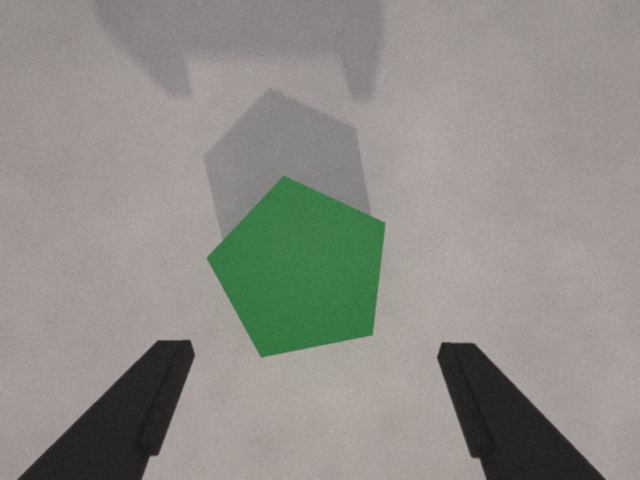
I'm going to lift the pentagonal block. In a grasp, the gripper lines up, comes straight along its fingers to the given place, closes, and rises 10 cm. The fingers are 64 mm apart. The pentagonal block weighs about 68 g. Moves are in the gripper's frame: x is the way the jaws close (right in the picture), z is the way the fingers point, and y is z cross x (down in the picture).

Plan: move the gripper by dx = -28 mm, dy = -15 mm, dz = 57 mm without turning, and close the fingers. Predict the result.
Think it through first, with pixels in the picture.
Open fingertips: [159, 197] and [329, 199]
Their height above the table: 20 mm
Way in: a finger hits the pentagonal block at [334, 217].
Answer: A finger hits the pentagonal block on the way in.

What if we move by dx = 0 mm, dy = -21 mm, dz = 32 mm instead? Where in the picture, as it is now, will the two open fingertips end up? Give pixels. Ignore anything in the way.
[213, 215] and [422, 218]

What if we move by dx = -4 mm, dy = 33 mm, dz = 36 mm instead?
[226, 328] and [386, 329]
